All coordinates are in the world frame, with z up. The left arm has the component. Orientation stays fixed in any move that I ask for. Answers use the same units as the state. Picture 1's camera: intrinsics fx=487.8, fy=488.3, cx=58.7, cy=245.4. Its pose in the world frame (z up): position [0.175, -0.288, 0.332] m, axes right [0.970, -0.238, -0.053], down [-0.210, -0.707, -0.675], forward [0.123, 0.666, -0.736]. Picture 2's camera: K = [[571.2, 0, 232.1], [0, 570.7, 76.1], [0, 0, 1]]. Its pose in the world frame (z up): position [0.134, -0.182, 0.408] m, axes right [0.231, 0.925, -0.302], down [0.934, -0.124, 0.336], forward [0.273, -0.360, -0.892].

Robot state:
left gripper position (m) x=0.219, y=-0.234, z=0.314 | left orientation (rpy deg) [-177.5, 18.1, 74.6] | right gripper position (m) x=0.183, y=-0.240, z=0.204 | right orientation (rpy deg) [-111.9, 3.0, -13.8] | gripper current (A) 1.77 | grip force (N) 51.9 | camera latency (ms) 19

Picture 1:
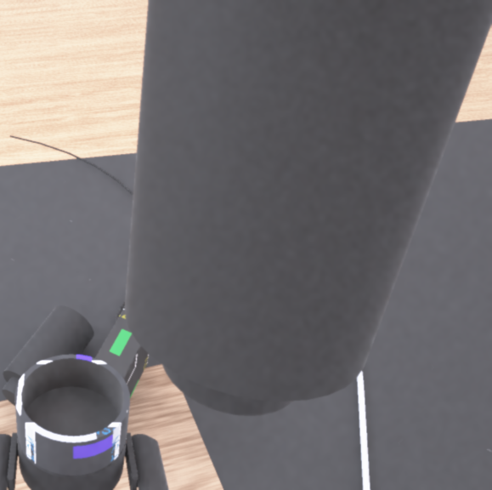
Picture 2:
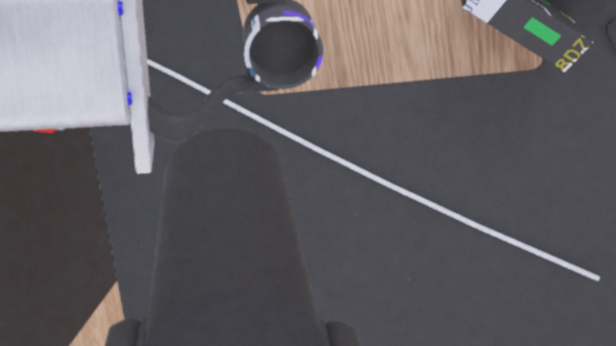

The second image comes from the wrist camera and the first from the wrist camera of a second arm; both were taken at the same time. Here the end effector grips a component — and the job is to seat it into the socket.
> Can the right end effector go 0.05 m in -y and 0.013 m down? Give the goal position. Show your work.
Now at x=0.183, y=-0.240, z=0.204
Move by x=0.000, y=-0.050, z=-0.013
x: 0.183 + 0.000 = 0.183
y: -0.240 - 0.050 = -0.290
z: 0.204 - 0.013 = 0.191
Answer: x=0.183, y=-0.290, z=0.191
